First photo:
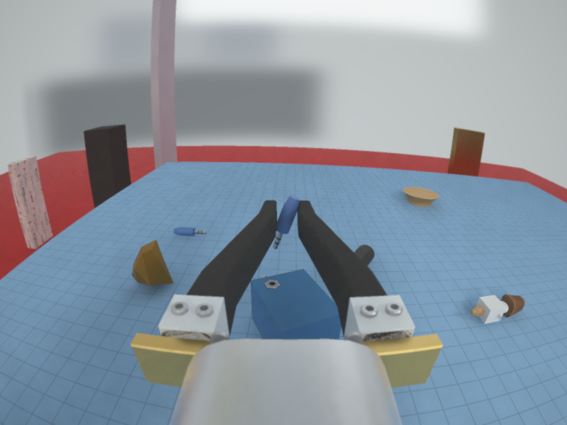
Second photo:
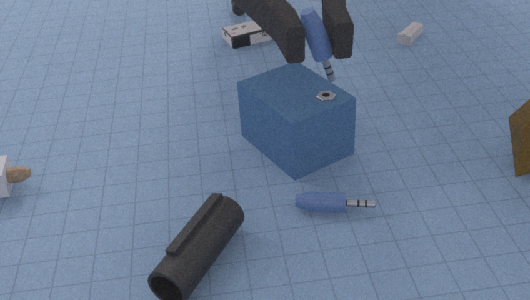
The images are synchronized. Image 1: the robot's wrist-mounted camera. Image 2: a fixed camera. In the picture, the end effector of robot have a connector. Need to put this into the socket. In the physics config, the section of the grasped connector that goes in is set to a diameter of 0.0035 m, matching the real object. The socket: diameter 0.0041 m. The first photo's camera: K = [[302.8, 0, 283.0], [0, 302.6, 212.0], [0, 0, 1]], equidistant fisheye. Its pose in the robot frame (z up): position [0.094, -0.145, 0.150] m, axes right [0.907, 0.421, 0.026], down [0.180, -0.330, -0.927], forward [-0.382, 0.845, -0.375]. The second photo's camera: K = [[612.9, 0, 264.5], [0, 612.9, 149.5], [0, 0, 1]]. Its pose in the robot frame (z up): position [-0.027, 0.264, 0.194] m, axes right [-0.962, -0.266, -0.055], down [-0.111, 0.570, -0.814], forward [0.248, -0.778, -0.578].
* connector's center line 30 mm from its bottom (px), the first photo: [290, 208]
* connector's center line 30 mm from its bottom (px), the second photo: [312, 26]
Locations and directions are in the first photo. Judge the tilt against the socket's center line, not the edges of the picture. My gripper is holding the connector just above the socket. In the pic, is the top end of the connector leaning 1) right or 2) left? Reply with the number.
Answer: 1
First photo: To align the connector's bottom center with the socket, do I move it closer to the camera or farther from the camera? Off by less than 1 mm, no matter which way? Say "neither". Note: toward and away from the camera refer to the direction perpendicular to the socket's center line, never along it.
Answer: closer
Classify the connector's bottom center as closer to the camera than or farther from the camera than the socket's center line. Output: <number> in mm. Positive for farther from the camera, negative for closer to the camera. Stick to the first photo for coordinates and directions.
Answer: +16.2
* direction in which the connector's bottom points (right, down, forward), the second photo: [0.36, 0.73, 0.59]
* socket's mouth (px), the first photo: [272, 283]
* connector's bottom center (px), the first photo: [274, 248]
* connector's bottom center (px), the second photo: [332, 80]
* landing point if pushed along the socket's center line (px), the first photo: [274, 270]
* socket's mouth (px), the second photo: [326, 94]
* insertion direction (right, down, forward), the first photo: [-0.03, 0.93, 0.38]
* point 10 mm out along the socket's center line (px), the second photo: [326, 77]
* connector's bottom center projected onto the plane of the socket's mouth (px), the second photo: [332, 111]
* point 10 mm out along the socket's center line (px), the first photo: [272, 270]
